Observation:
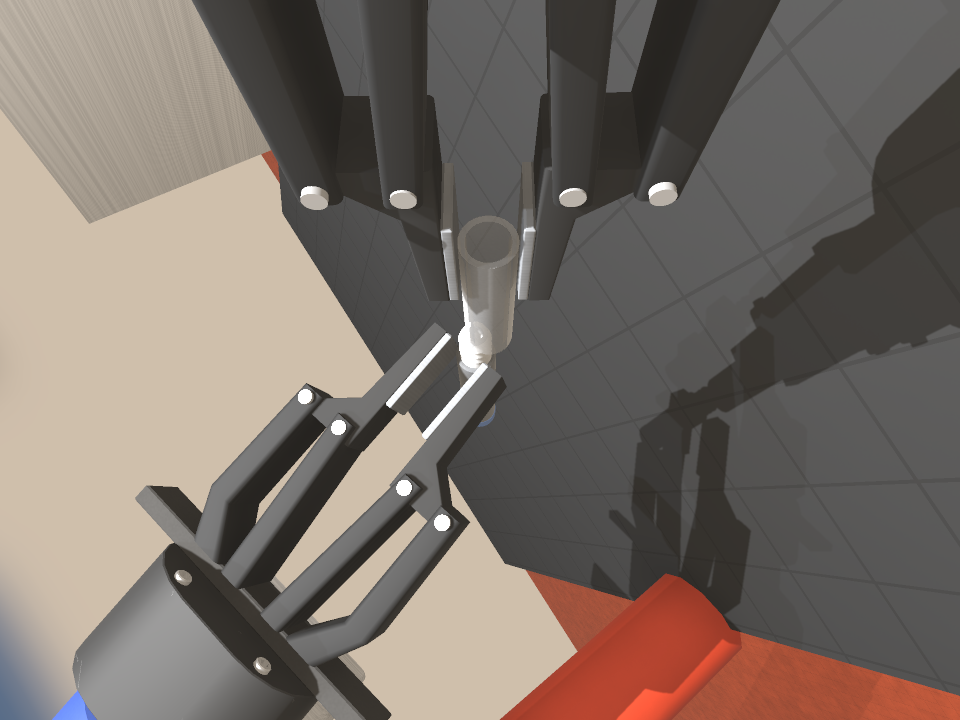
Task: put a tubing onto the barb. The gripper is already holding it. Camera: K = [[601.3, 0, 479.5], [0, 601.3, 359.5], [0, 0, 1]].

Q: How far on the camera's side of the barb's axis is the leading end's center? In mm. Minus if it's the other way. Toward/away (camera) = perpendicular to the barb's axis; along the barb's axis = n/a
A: +0.5
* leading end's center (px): [489, 333]
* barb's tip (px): [474, 333]
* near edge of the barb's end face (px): [475, 345]
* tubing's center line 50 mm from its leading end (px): [488, 242]
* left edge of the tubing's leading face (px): [466, 334]
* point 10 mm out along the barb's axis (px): [473, 319]
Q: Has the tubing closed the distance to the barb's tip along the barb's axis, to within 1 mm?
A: yes
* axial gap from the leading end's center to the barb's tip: 0.7 mm
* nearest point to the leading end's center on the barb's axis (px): [474, 332]
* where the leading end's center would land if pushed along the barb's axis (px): [489, 334]
